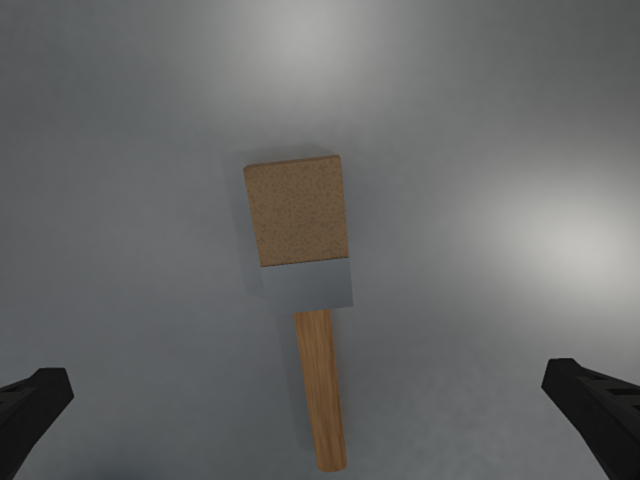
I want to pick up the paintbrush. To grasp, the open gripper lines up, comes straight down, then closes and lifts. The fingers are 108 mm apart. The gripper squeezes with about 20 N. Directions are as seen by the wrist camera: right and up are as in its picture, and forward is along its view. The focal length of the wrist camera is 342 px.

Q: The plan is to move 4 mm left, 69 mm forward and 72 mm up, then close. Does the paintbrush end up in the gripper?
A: No

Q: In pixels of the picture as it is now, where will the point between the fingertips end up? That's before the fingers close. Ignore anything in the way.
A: [306, 146]

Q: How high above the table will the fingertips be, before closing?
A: 5 mm
